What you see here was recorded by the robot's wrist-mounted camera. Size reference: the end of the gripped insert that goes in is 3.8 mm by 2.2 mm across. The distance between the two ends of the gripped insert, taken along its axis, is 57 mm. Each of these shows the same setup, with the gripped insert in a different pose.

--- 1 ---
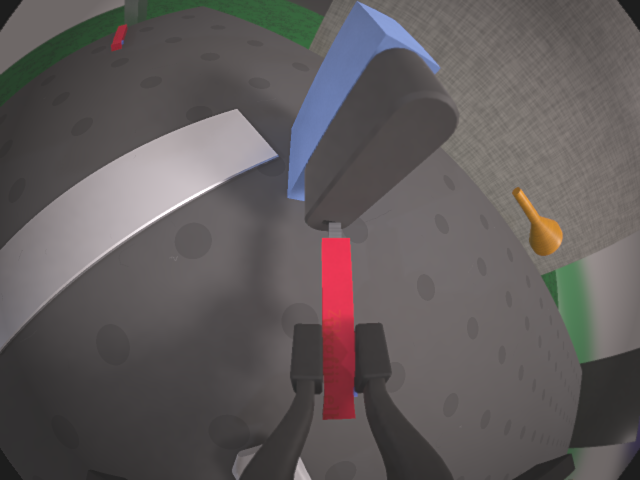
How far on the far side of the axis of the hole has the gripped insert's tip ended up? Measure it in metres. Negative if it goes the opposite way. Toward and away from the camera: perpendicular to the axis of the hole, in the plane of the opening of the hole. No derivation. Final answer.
+0.0009

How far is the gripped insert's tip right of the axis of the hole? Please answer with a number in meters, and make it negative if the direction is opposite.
+0.0019

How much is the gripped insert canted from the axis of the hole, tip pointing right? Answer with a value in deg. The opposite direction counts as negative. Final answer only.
+1

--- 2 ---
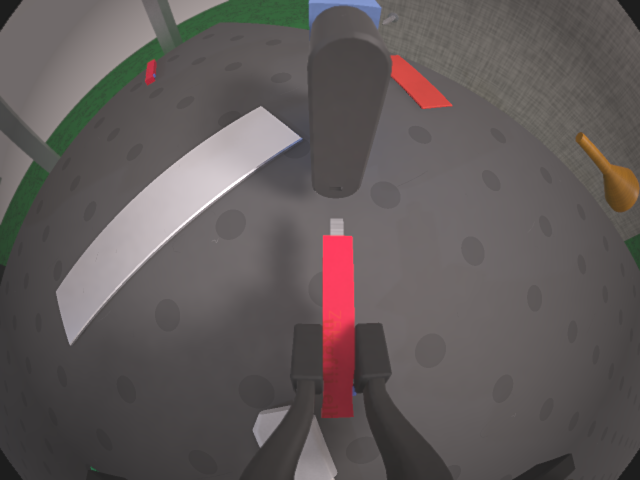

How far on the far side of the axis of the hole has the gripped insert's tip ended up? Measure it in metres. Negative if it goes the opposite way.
0.0000

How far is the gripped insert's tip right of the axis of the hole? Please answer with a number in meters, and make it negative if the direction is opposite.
0.0000

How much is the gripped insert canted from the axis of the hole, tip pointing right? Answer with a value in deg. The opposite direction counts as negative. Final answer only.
0

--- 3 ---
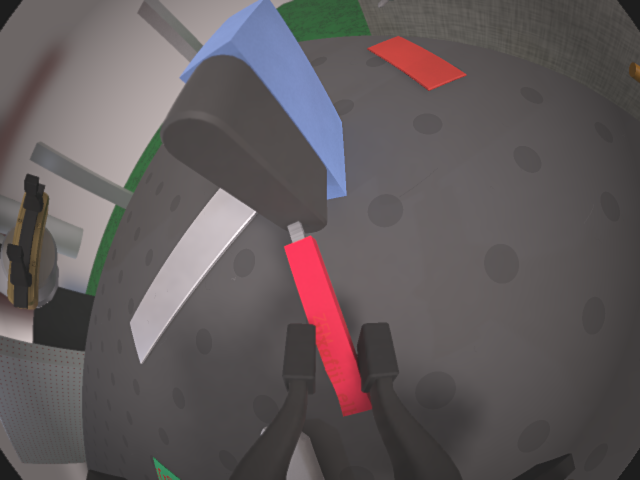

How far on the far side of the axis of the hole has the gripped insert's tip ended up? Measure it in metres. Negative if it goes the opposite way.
-0.0032

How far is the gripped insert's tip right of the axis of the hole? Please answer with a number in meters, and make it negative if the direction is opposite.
-0.0024

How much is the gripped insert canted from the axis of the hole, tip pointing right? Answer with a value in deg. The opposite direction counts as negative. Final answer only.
-19

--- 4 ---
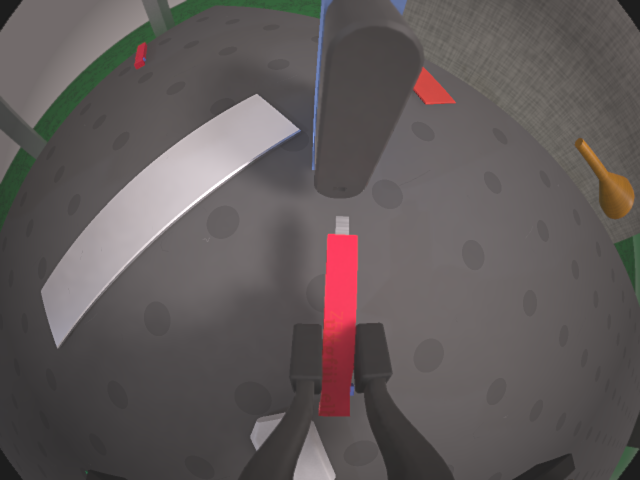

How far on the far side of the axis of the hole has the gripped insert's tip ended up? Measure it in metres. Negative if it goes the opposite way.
+0.0025

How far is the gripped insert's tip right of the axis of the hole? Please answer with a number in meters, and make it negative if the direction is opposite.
+0.0005

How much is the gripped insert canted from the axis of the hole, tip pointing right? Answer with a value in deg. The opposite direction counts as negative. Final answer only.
+2

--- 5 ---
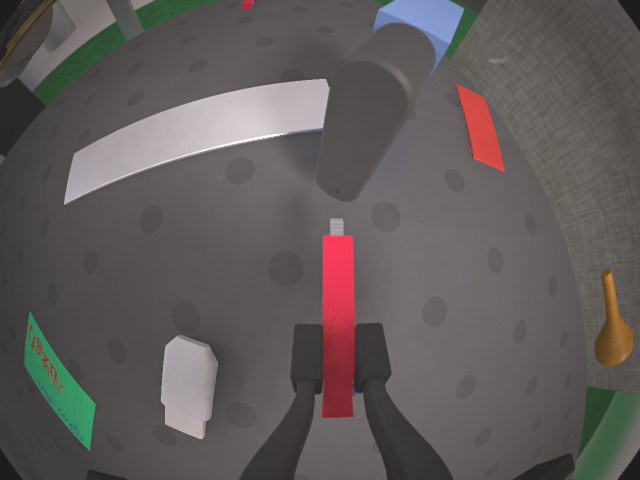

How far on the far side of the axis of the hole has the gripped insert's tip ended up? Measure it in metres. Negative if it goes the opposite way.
-0.0033

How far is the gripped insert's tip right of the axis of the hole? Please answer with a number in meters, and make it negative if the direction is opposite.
+0.0056

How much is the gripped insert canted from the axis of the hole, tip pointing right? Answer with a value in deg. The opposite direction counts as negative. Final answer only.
-28

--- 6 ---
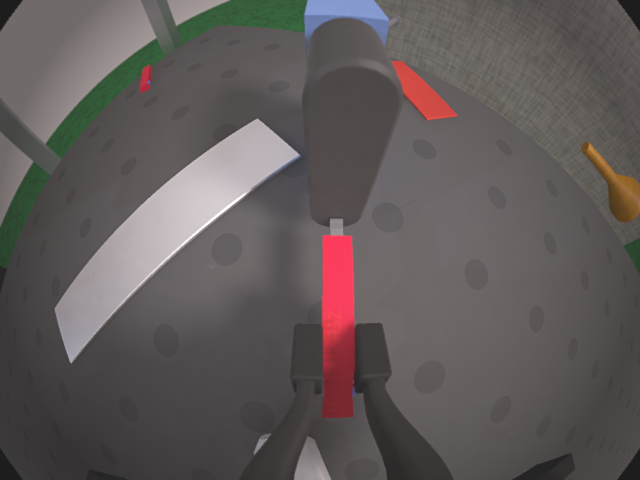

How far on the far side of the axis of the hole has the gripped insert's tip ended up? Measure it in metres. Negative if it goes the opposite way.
0.0000

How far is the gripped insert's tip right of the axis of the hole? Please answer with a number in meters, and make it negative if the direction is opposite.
+0.0001

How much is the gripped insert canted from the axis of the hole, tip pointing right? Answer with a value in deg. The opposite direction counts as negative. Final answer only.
0

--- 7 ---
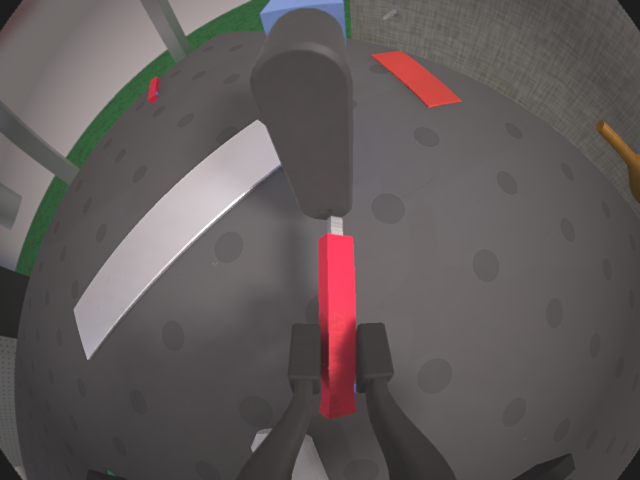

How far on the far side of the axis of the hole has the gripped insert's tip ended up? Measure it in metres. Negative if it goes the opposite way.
+0.0006

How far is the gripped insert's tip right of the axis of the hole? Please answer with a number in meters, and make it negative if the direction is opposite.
+0.0028

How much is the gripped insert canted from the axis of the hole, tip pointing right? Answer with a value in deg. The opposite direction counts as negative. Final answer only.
-1

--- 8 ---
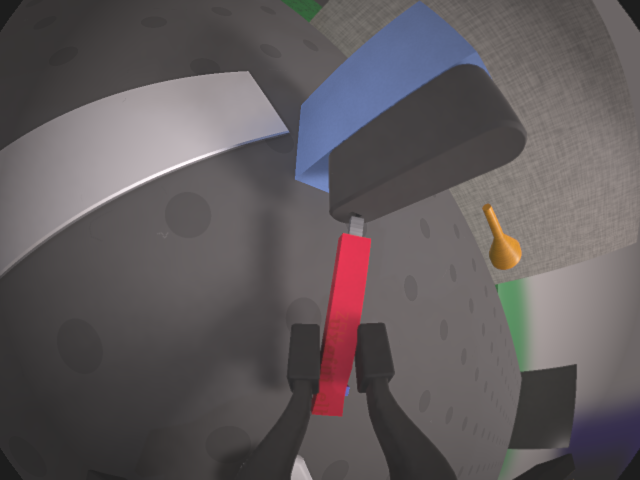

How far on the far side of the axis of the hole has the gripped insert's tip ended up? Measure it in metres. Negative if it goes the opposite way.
+0.0014

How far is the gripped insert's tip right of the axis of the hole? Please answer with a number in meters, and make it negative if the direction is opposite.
+0.0007

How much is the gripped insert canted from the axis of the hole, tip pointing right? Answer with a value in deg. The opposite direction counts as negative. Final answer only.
+10
